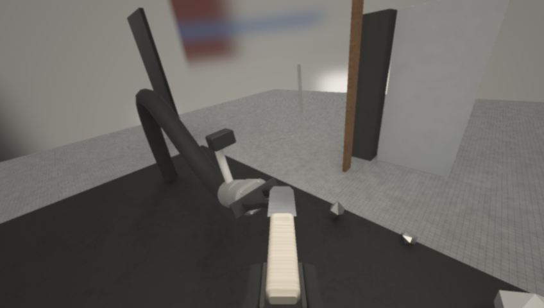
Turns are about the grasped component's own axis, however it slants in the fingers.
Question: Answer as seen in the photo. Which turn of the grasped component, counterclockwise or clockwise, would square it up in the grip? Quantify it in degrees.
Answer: 0.0°
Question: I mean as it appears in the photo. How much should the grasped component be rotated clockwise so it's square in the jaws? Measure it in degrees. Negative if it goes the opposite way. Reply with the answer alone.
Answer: 0.0
